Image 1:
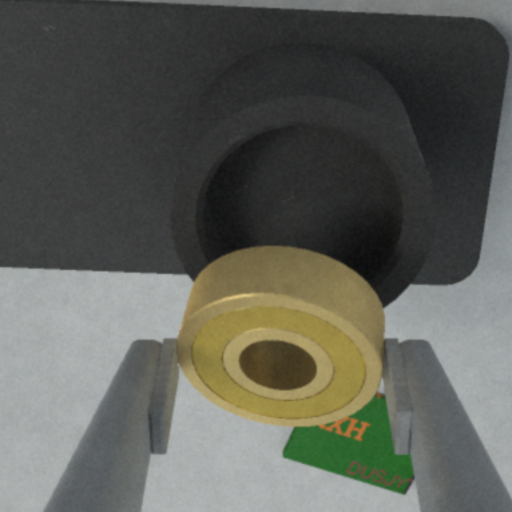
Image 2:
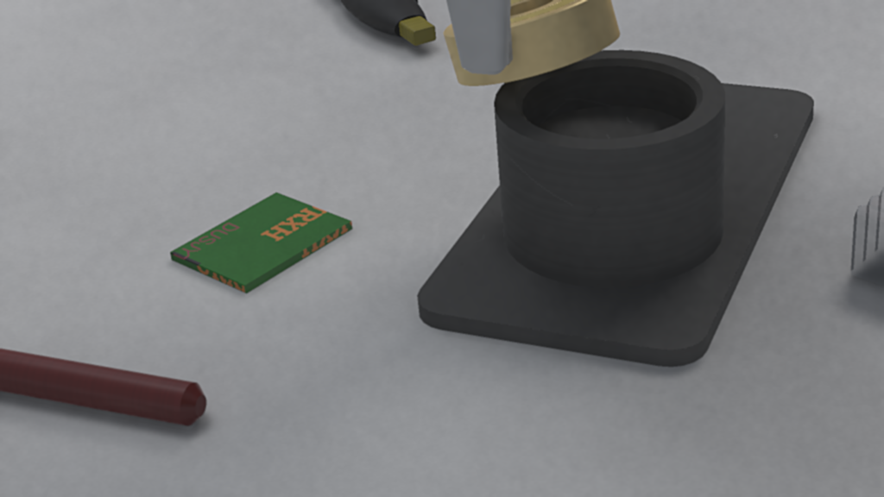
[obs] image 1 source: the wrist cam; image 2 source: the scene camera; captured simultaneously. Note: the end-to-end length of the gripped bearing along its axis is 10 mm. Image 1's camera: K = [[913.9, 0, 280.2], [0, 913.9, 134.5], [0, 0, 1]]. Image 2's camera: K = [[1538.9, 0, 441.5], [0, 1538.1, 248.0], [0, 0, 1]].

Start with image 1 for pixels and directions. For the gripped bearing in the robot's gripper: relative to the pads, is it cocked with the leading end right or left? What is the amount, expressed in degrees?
right, 8°

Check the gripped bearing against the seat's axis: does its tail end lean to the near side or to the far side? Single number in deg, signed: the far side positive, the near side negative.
16

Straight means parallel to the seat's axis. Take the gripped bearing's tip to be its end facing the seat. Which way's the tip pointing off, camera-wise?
Toward the camera.

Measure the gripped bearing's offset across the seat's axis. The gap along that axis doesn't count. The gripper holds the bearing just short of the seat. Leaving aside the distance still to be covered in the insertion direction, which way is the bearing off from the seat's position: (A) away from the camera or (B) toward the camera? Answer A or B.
A

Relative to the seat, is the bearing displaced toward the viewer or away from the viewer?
Away from the viewer

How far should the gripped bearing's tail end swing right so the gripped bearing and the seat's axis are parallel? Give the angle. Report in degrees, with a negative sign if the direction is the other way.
8

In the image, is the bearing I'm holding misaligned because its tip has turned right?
Yes

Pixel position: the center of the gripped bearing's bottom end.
[285, 316]

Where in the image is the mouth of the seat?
[303, 221]

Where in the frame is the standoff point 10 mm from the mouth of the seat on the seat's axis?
[304, 250]

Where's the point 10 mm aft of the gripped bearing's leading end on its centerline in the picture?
[278, 363]

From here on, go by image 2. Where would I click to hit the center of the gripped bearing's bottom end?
[538, 56]

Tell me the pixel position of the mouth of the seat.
[608, 96]

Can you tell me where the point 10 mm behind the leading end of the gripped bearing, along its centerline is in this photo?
[524, 9]

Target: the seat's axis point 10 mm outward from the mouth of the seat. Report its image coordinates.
[607, 49]

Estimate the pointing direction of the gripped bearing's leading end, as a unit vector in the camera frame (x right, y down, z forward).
[0.29, 0.91, 0.29]

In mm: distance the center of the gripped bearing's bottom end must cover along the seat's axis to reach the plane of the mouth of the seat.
6 mm

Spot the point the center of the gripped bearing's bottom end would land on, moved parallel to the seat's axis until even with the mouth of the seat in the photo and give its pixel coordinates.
[539, 84]

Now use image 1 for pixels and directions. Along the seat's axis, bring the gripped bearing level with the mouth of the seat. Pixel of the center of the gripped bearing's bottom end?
[285, 297]

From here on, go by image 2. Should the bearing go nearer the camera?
Yes

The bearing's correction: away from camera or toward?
Toward the camera.
